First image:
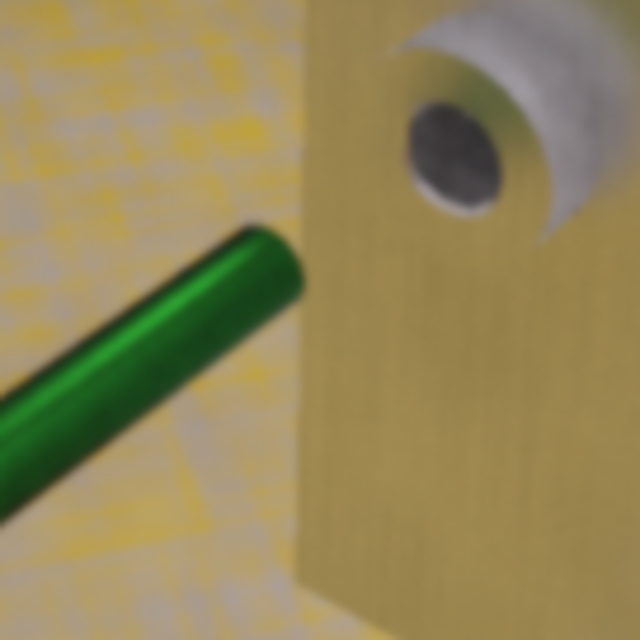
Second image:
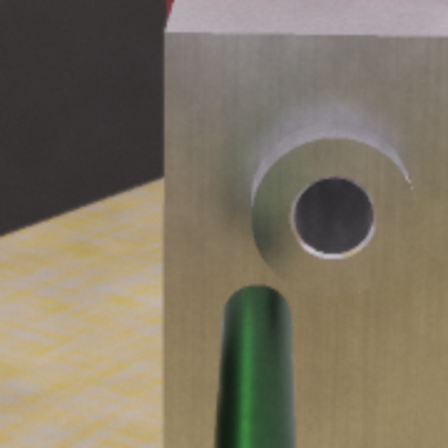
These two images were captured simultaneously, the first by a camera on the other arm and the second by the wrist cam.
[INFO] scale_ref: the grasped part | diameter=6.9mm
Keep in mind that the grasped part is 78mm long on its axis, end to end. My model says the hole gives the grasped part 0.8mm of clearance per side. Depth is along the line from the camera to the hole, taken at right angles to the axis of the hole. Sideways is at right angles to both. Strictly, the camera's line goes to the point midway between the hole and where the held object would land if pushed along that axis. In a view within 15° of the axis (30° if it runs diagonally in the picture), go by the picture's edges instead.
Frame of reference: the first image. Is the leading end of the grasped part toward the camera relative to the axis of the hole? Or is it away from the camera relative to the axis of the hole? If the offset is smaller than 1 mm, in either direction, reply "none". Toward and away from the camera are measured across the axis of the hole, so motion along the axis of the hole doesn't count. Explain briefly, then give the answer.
The first image: leading end at (268, 265), hole at (450, 158)
The second image: leading end at (257, 317), hole at (333, 217)
Let g be the gap along the axis, d the offset away from the first image's camera, and s the offset downward in the first image
s ≈ -1.7 mm
In the first image it looks 15.2 mm out along the axis: 0.72 g + 0.7 d = 15.2
In the second image it looks -8.9 mm across the axis (right is positive): -0.75 d + 0.67 s = -8.9
Solving: g = 11.1 mm, d = 10.3 mm
Final answer: Away
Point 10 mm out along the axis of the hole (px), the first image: (367, 220)
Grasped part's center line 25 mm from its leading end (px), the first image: (23, 443)
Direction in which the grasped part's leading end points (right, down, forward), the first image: [0.58, -0.36, 0.73]
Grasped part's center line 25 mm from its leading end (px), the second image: (255, 422)
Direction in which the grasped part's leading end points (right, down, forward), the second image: [-0.07, -0.18, 0.98]
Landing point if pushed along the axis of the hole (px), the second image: (257, 279)
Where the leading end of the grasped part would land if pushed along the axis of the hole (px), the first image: (359, 198)
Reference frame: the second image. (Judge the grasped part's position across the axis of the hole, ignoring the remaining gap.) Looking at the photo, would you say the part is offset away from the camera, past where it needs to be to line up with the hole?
Yes
